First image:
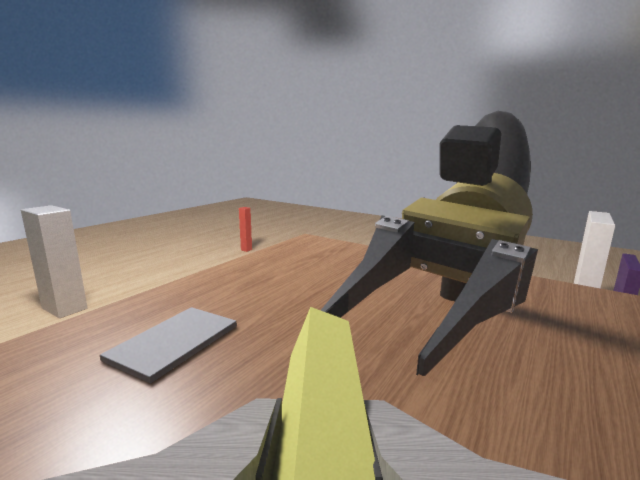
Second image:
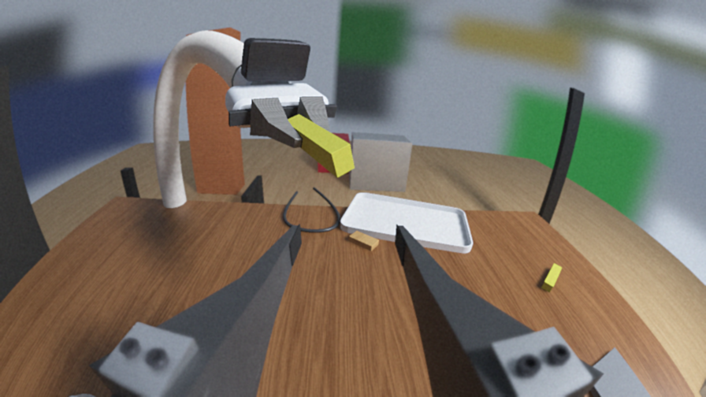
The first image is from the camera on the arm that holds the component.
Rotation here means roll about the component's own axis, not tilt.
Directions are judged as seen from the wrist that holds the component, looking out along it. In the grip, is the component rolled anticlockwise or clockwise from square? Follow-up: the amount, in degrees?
21° clockwise
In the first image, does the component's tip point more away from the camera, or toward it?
Away
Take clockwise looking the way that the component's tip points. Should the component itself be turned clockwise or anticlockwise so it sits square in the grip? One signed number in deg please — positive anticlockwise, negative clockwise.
21
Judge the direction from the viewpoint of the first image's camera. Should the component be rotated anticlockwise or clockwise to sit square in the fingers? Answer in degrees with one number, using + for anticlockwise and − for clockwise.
21
